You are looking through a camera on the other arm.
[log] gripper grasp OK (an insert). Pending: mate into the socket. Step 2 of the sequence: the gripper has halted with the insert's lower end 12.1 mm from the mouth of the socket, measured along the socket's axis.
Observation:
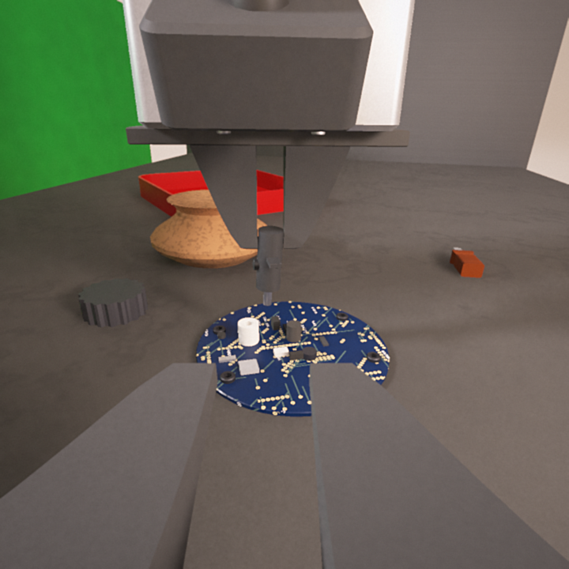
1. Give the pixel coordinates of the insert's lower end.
[267, 303]
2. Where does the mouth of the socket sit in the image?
[248, 322]
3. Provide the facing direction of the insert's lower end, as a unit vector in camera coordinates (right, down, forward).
[-0.07, 0.89, 0.45]
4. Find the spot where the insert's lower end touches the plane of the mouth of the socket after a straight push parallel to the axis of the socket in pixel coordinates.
[267, 325]
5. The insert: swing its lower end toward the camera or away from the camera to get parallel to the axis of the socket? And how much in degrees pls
toward, 2.2°
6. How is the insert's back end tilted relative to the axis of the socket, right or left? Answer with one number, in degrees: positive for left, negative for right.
-2.4
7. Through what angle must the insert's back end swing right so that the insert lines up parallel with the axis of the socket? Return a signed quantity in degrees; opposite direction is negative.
-2.4
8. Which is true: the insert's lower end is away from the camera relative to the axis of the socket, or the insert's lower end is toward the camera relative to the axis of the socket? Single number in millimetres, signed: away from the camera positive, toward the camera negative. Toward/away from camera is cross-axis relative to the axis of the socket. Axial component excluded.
-2.6
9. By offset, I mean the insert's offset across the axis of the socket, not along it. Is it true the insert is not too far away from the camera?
Yes
